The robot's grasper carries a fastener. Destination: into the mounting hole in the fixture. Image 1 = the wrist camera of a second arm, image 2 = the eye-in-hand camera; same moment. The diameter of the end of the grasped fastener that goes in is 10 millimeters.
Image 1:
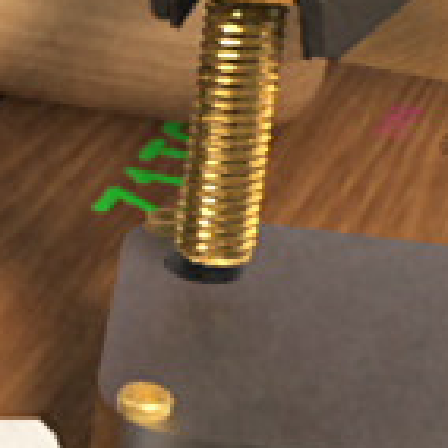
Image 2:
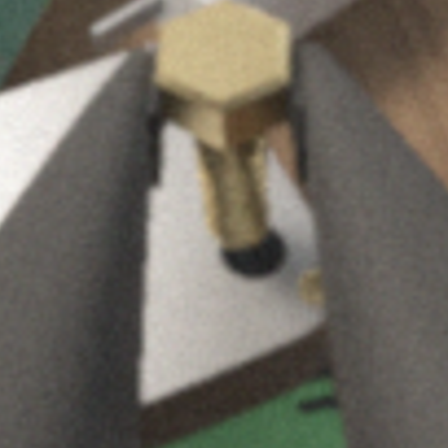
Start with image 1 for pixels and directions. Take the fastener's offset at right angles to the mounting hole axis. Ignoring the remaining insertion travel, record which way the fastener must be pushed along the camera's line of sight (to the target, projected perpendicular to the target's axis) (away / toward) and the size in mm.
Away, 3.9 mm

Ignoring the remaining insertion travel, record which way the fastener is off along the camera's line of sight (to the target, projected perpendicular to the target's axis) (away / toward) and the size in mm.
Toward, 3.9 mm

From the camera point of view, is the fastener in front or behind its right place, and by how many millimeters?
In front, 3.9 mm

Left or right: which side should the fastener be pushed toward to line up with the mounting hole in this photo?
left

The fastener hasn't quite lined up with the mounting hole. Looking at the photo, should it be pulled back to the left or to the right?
It should be pulled back to the left.
